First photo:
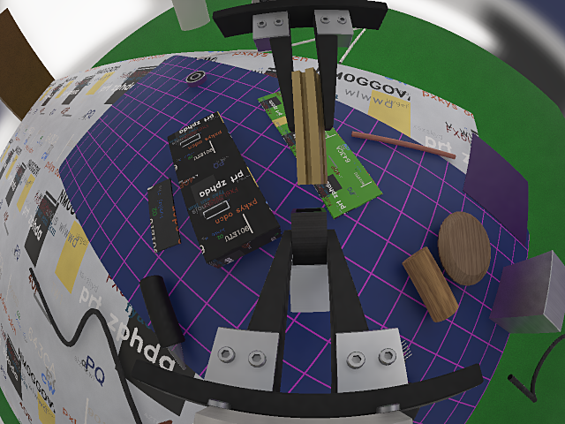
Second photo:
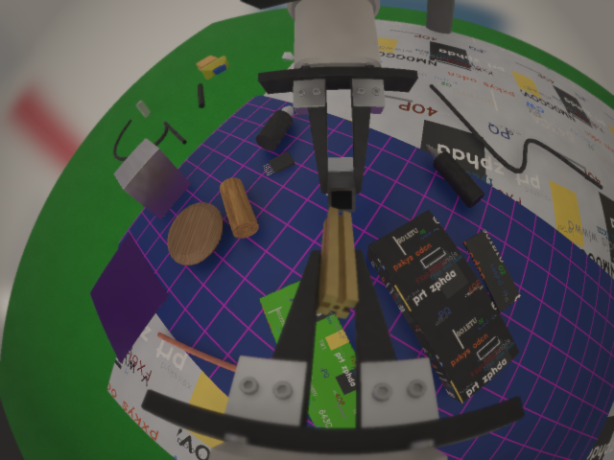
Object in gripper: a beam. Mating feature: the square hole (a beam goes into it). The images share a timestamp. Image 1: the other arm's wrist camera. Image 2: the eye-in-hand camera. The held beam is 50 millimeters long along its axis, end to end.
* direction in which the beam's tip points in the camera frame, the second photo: [0.09, -0.56, 0.82]
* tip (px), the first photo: [313, 184]
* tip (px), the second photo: [337, 218]
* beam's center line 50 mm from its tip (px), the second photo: [336, 307]
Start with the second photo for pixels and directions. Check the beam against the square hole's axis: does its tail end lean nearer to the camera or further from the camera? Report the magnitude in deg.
0°
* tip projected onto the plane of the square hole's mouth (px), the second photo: [336, 207]
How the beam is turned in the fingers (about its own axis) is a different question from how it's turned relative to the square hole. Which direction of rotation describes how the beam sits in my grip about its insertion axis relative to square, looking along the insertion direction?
Clockwise
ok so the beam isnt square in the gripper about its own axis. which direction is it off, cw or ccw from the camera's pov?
cw
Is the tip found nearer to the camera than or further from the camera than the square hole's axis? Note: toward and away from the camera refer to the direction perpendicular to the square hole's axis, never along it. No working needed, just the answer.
further
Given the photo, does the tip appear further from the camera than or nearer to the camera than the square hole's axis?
further
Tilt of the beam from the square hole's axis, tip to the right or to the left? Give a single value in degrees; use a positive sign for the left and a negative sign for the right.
0
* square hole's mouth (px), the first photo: [308, 210]
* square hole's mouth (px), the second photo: [341, 200]
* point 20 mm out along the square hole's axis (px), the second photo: [342, 222]
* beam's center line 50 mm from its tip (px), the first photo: [306, 74]
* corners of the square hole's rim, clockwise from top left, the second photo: [330, 191], [352, 190], [351, 209], [331, 209]
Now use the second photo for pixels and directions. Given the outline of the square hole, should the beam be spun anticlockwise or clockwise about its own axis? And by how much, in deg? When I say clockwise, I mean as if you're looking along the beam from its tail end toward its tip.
anticlockwise, 21°
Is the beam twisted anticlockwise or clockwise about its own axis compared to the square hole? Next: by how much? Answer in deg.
clockwise, 21°
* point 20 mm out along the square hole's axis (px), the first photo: [306, 160]
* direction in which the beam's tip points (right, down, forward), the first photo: [0.05, 0.99, 0.12]
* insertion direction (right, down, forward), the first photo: [0.05, 0.99, 0.12]
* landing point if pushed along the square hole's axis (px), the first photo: [314, 208]
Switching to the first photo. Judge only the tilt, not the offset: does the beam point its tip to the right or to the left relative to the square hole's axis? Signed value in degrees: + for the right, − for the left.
0
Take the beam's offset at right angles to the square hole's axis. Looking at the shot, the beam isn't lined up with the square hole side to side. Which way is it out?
Right
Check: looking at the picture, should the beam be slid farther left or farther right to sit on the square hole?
Farther left
